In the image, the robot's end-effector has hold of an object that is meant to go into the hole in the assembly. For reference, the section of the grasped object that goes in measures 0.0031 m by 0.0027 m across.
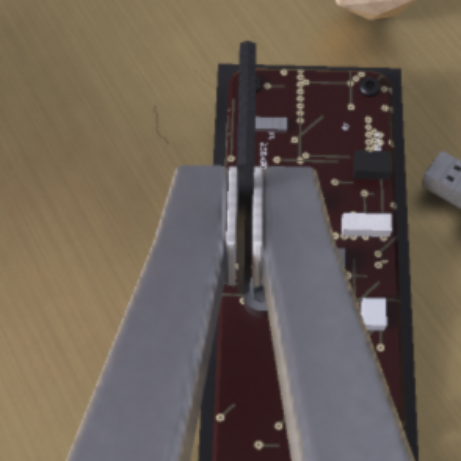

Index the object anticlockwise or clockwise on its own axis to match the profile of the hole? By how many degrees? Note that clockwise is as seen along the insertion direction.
1 degree clockwise
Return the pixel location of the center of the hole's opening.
[262, 292]
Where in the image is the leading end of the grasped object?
[243, 288]
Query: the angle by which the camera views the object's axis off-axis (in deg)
20
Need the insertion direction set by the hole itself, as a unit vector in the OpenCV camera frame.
[0.02, 0.41, 0.91]
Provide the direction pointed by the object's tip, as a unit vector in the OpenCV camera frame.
[0.02, 0.41, 0.91]
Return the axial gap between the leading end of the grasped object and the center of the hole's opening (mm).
2.0
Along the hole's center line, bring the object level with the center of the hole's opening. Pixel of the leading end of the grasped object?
[243, 291]
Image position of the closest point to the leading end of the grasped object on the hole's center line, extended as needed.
[262, 289]
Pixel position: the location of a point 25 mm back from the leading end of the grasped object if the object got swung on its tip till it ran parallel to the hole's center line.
[244, 243]
